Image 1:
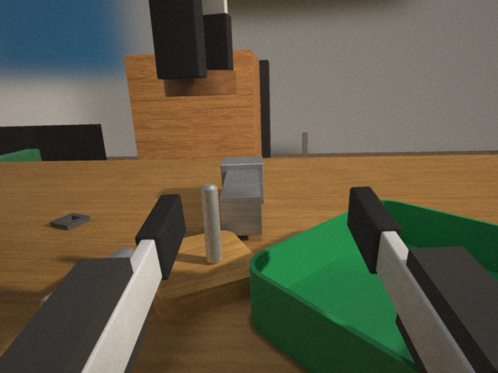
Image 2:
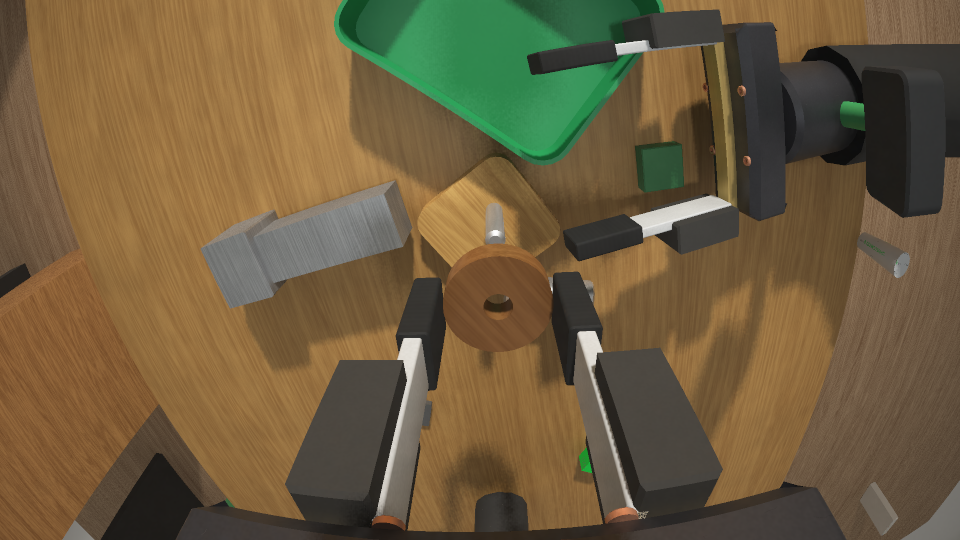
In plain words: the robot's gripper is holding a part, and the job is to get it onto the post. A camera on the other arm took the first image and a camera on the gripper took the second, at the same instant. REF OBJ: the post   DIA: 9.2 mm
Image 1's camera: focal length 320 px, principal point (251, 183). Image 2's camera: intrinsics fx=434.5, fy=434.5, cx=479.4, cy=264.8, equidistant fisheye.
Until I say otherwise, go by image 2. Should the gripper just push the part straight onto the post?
Yes. It's lined up and straight, so slide it straight on.
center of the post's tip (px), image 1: (208, 184)
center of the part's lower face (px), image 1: (201, 95)
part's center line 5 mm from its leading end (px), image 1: (201, 85)
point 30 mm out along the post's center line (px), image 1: (204, 130)
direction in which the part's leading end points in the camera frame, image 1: [0.04, 0.96, 0.28]
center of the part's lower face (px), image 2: (497, 291)
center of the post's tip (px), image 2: (495, 241)
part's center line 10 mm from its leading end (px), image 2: (498, 305)
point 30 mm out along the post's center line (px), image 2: (496, 269)
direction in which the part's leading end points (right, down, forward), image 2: [0.02, -0.42, 0.91]
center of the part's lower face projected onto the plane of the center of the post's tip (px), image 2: (495, 241)
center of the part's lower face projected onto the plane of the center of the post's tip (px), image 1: (208, 184)
